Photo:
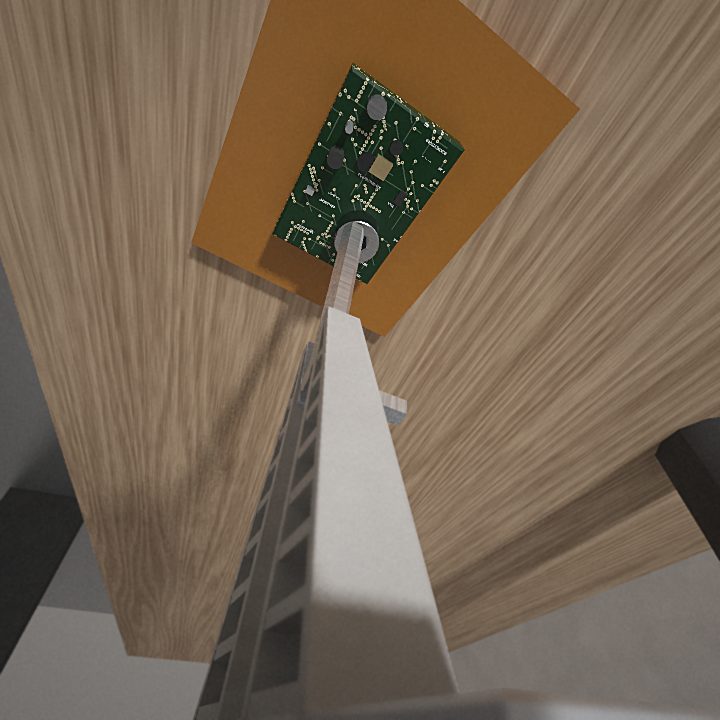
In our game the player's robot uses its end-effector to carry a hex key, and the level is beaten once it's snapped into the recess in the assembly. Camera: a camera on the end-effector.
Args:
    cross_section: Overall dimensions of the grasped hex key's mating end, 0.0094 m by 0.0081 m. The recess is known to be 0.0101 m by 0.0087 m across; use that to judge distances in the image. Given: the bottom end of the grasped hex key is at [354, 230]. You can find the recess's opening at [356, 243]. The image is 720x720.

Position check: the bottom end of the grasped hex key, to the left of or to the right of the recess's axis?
Left

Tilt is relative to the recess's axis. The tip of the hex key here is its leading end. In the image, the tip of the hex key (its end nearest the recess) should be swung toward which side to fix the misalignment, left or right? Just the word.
left

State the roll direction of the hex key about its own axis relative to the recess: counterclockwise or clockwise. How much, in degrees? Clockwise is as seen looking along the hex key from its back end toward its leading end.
Counterclockwise, 4°

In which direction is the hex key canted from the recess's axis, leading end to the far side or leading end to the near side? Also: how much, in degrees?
Near side, 9°

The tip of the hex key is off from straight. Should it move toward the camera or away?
away

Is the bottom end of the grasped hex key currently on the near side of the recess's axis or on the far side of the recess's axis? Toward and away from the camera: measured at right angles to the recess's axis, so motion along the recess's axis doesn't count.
Near side

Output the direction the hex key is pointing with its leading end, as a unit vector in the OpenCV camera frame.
[0.13, -0.77, 0.62]
